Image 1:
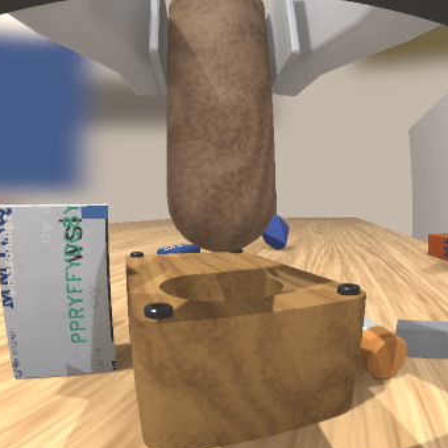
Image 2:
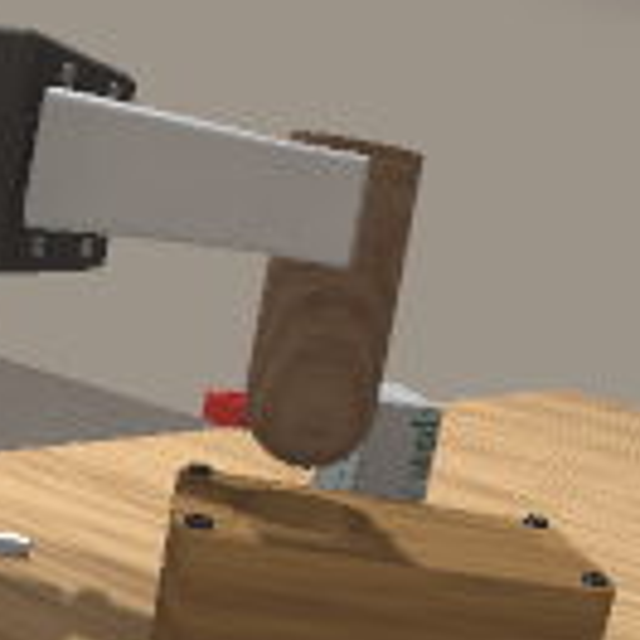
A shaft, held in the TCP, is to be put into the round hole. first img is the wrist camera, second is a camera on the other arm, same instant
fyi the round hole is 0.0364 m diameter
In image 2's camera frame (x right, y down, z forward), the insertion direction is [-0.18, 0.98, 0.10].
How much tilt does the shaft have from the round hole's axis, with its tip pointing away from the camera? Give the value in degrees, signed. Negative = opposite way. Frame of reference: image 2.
0
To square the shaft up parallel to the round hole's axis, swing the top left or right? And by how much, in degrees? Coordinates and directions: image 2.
0 degrees
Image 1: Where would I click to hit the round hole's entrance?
(221, 284)
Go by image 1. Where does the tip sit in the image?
(221, 251)
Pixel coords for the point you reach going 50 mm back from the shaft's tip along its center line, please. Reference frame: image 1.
(219, 80)
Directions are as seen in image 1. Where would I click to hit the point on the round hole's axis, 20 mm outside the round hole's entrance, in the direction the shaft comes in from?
(221, 216)
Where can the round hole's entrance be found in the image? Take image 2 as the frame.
(298, 509)
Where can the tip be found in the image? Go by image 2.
(298, 465)
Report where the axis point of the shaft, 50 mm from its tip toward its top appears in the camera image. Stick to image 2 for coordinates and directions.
(337, 253)
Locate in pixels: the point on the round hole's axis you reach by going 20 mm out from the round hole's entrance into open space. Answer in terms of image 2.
(314, 426)
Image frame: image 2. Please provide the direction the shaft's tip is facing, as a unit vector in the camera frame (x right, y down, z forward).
[-0.18, 0.98, 0.10]
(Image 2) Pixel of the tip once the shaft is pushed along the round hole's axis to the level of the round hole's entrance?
(290, 507)
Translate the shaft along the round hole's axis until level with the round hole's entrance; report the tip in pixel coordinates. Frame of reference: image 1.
(221, 286)
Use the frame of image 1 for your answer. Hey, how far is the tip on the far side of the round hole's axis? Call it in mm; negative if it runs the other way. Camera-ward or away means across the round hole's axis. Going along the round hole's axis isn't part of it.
-2
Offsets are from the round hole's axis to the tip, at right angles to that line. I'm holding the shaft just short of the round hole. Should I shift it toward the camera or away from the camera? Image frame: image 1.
I should shift it away from the camera.
